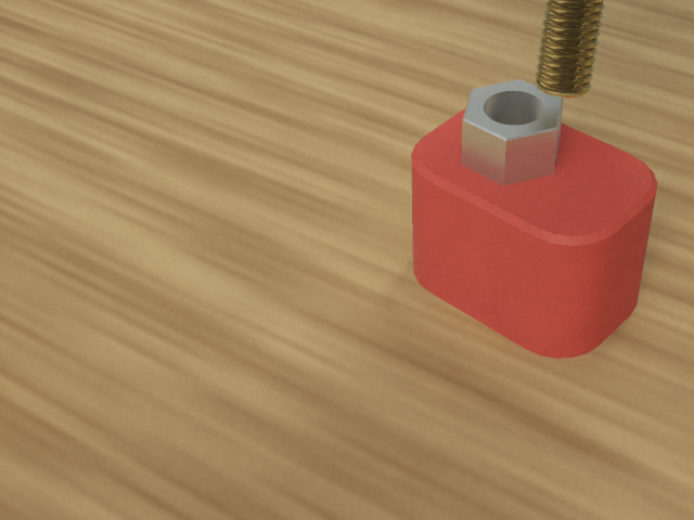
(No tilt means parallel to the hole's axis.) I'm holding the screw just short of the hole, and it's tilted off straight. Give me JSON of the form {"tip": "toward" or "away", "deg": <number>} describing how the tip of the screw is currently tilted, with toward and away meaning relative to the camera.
{"tip": "toward", "deg": 10.2}
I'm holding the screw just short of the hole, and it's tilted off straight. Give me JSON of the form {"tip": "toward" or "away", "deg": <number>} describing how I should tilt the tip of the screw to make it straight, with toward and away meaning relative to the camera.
{"tip": "away", "deg": 10.2}
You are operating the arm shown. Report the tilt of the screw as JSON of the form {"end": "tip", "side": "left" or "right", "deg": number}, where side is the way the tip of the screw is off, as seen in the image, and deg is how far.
{"end": "tip", "side": "left", "deg": 3.5}
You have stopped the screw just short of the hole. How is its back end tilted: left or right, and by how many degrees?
Right, 3.5°
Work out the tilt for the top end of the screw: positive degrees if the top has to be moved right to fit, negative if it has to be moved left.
-3.5°
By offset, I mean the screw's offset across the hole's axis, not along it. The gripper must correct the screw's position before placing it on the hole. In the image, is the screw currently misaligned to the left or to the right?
To the right
